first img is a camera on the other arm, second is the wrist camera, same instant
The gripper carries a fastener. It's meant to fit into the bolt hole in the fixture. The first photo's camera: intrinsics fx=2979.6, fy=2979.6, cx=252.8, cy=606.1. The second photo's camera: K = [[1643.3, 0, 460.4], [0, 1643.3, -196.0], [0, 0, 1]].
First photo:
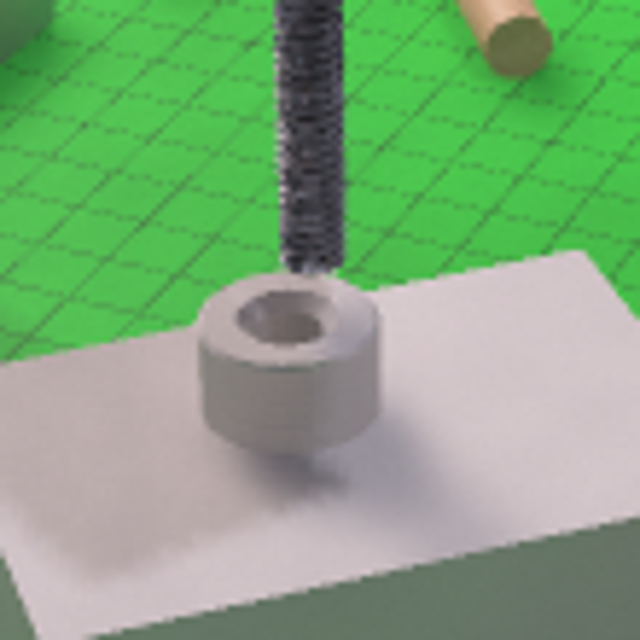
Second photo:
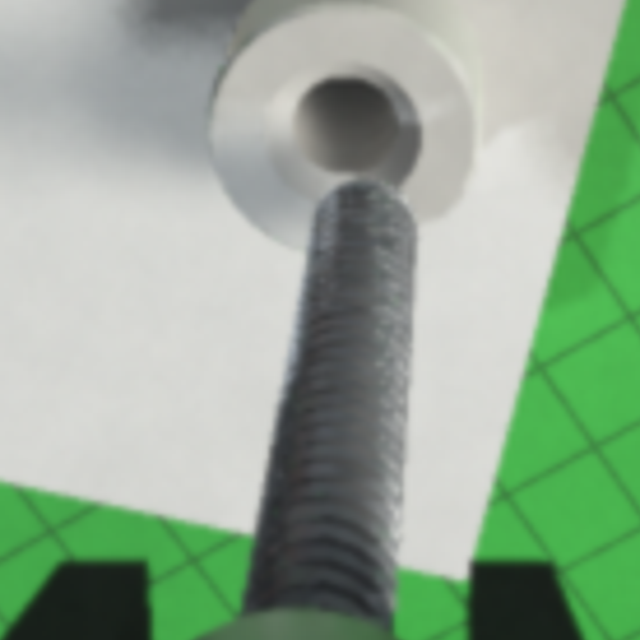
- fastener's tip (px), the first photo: x=313, y=260
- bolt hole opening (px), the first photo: x=287, y=317
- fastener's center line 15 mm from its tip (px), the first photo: x=310, y=103
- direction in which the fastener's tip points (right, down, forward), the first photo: [0.03, 0.80, 0.60]
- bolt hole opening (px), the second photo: x=343, y=135
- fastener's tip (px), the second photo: x=365, y=224
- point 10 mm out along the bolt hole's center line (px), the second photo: x=326, y=217
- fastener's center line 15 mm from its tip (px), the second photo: x=346, y=381
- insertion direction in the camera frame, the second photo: [0.02, -0.23, 0.97]
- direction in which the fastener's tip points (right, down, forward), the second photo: [0.00, -0.24, 0.97]
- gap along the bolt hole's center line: 4 mm
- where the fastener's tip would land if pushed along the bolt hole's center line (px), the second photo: x=370, y=193
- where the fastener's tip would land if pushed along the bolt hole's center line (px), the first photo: x=314, y=297

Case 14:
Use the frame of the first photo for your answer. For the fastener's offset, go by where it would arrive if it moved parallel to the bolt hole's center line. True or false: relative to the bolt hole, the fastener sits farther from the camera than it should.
True

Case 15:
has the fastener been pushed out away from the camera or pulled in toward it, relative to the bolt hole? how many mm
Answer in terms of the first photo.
pushed out away from the camera, 3 mm

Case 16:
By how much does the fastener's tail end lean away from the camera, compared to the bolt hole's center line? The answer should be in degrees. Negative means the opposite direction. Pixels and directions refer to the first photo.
1.1

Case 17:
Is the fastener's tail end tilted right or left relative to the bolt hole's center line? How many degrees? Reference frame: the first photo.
0.5° right
